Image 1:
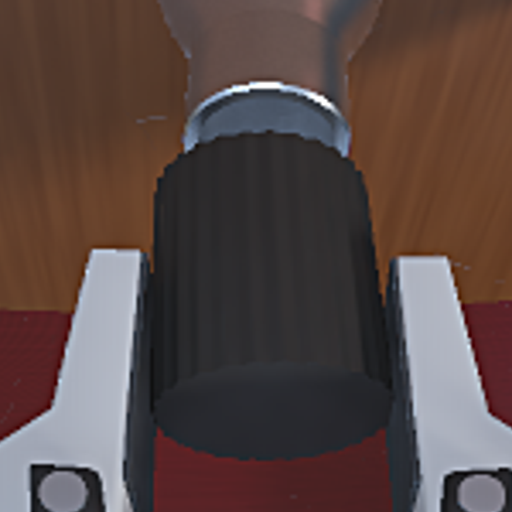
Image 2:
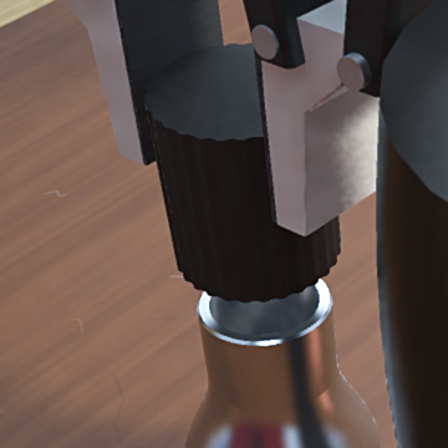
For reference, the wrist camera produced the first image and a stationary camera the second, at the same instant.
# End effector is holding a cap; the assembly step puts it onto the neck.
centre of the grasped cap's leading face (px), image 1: [261, 198]
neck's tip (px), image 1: [267, 146]
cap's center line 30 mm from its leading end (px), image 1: [273, 406]
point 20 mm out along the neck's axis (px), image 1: [267, 263]
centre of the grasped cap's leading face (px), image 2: [258, 249]
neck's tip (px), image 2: [264, 301]
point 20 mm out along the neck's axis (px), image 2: [252, 204]
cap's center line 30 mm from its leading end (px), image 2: [237, 96]
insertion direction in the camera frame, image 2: [-0.01, 0.76, 0.65]
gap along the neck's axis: 10.1 mm
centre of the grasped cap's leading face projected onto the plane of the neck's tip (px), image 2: [264, 296]
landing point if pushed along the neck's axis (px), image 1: [261, 142]

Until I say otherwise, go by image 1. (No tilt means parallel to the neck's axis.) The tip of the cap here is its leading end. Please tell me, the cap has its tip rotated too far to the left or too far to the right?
Too far to the left.

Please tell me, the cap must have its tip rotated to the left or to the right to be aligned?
To the right.

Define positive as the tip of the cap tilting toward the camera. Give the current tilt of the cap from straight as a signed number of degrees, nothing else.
3

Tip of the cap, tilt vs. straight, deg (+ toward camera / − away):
3°

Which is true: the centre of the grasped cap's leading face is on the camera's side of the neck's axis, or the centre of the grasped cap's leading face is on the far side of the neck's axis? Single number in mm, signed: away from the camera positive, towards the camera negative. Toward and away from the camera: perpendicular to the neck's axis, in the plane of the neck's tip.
-0.9

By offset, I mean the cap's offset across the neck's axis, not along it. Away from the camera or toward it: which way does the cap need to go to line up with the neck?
away

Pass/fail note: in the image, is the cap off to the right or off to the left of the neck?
Off to the left

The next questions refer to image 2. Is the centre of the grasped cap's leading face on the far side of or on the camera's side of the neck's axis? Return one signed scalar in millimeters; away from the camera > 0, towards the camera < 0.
+1.2

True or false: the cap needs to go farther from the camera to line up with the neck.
False
